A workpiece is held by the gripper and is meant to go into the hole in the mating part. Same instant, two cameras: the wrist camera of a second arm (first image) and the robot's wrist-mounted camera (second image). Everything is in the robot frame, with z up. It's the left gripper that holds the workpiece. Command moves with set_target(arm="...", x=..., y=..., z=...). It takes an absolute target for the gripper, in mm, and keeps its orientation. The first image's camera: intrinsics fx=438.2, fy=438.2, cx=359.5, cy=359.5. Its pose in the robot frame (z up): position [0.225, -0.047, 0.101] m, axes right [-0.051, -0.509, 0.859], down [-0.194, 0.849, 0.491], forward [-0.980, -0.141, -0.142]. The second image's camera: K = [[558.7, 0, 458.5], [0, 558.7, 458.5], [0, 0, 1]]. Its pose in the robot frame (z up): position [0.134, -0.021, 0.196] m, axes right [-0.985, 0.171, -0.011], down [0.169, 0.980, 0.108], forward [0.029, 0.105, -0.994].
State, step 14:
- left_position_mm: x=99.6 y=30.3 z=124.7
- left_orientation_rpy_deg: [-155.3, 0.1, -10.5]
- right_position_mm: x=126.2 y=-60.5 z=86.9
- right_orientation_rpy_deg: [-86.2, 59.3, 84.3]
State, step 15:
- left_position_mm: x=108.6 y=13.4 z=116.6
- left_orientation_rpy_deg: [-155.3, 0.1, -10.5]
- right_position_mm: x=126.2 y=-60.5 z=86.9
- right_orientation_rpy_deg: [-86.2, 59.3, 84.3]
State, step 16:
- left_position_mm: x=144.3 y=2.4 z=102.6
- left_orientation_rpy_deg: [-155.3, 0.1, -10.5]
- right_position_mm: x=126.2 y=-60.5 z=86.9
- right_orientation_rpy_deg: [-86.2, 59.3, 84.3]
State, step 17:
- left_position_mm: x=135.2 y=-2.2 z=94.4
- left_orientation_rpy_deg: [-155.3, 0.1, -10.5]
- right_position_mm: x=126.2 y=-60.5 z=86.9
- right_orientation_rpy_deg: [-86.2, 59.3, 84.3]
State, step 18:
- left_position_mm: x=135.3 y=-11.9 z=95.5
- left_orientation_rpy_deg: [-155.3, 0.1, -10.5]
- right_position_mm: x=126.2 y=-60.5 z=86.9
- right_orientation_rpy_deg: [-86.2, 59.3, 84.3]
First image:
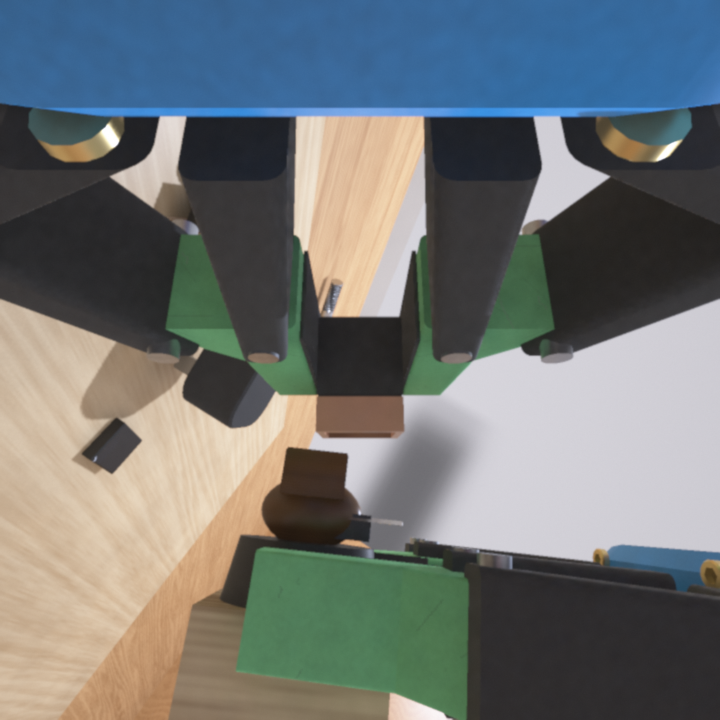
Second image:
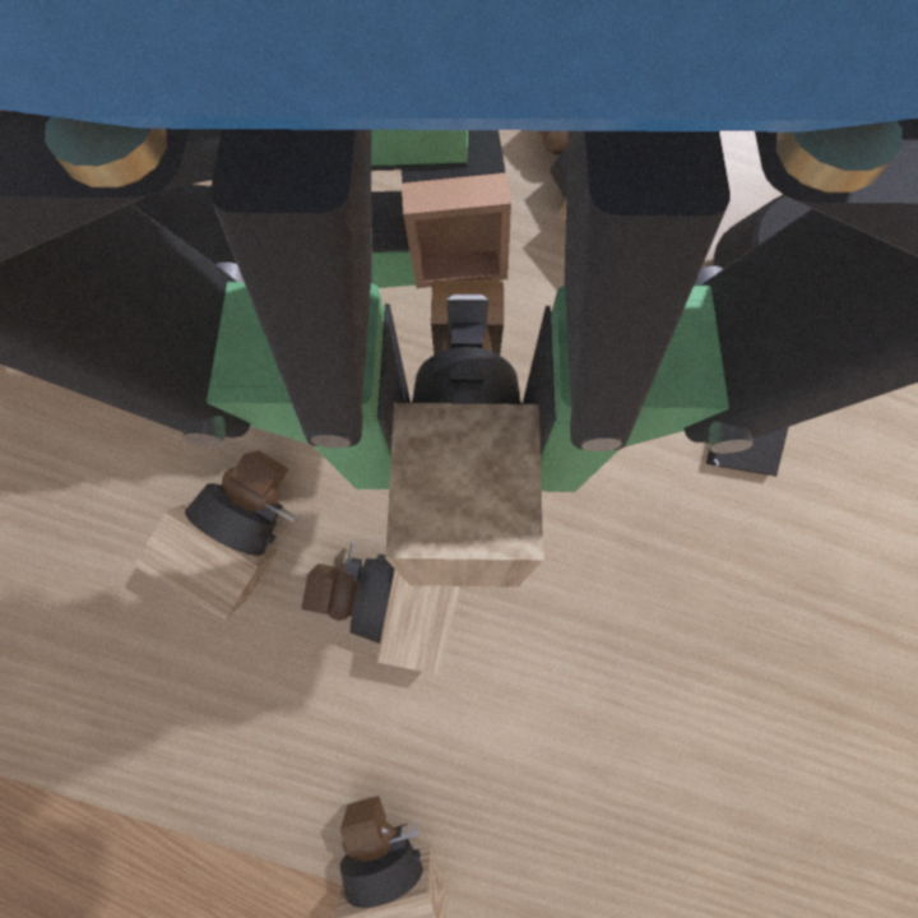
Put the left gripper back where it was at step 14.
set_target(arm="left", x=99.6, y=30.3, z=124.7)

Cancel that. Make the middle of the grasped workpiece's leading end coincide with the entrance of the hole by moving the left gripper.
set_target(arm="left", x=135.3, y=-19.7, z=101.0)

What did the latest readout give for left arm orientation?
[-155.3, 0.1, -10.5]
